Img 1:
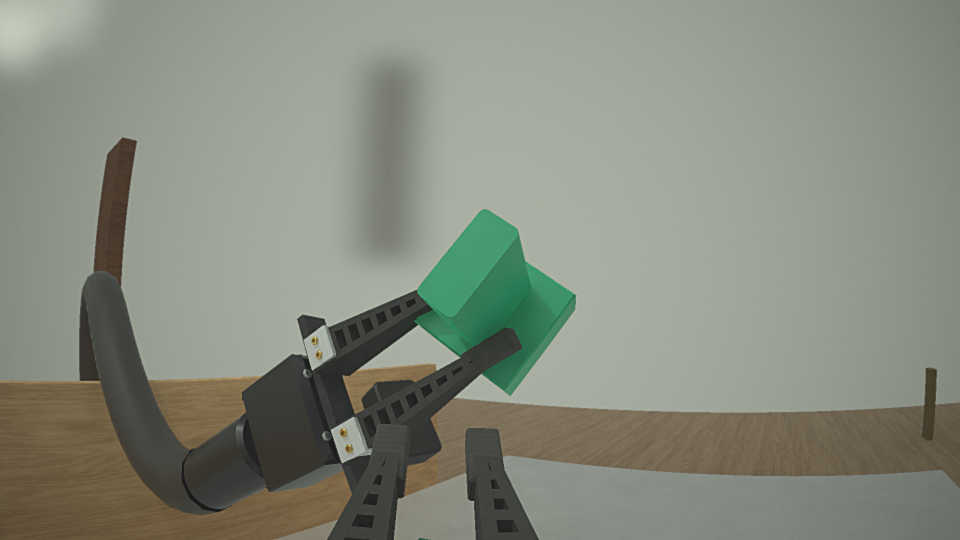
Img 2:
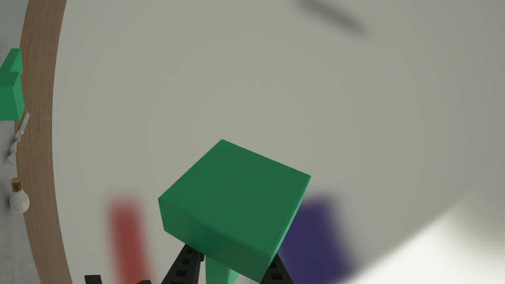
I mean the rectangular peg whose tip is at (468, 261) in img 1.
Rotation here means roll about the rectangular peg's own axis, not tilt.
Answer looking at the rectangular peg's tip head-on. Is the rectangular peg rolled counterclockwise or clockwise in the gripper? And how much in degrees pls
counterclockwise, 28°
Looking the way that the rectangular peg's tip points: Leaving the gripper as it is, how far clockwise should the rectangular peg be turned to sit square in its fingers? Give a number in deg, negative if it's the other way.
-28
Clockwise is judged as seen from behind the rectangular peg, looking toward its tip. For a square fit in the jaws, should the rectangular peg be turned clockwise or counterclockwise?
counterclockwise
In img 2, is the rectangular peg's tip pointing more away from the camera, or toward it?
away
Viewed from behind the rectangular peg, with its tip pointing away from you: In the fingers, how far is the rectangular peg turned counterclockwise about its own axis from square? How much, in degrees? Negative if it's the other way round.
-28
